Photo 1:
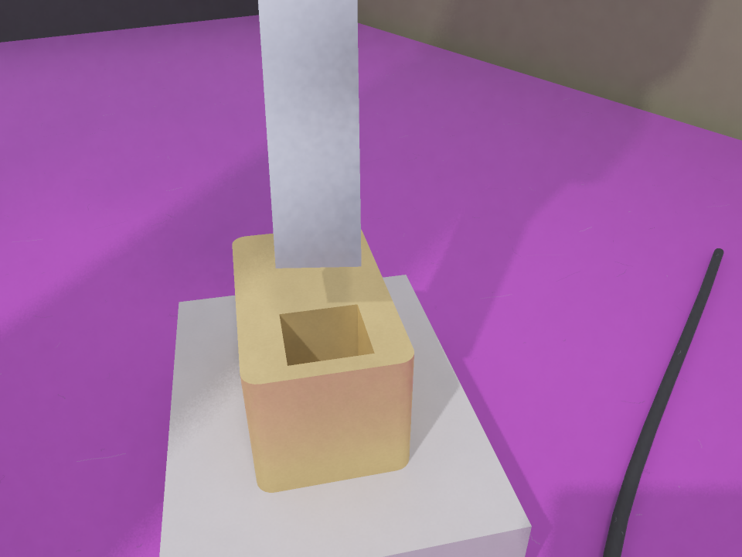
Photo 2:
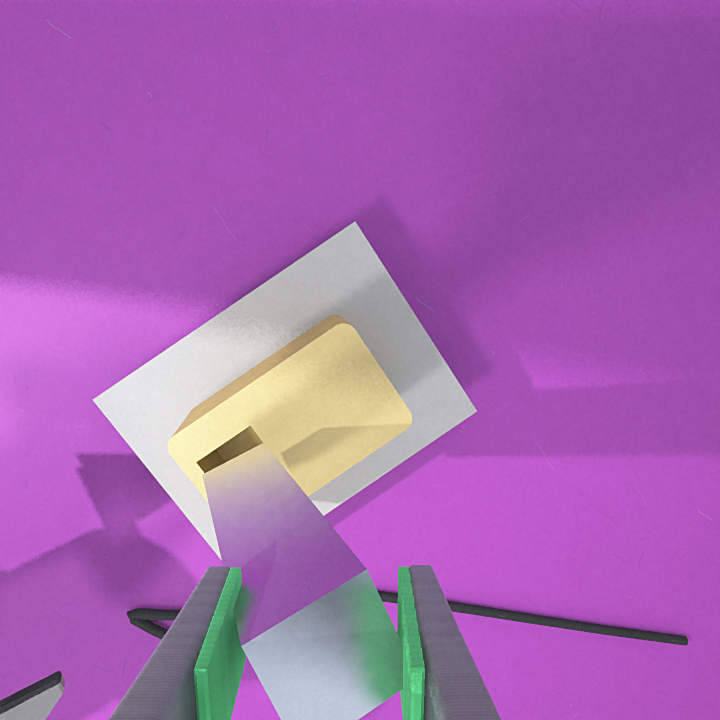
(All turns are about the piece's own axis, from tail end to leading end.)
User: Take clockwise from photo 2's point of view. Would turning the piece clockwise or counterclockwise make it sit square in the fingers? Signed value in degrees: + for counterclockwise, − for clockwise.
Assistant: -24
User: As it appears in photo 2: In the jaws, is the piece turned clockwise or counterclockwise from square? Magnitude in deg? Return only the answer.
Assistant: Counterclockwise, 24 deg
